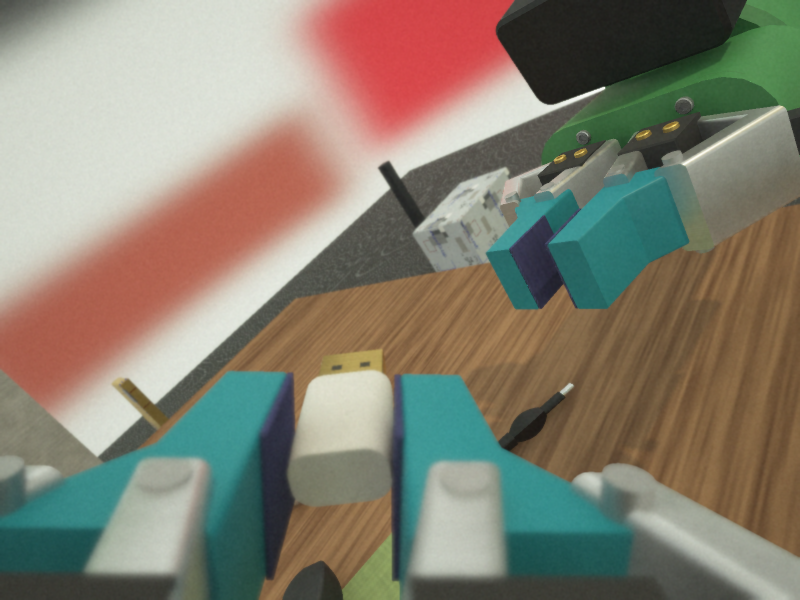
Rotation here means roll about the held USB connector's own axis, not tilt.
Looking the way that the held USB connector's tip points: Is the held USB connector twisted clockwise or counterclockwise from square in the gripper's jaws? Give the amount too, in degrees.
counterclockwise, 9°

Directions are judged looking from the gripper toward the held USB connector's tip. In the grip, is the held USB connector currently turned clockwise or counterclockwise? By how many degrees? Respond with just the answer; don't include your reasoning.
counterclockwise, 9°

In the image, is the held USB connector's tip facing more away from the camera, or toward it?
away

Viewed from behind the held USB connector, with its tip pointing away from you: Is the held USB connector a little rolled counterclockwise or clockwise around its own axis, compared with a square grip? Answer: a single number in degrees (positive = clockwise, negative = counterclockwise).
-9
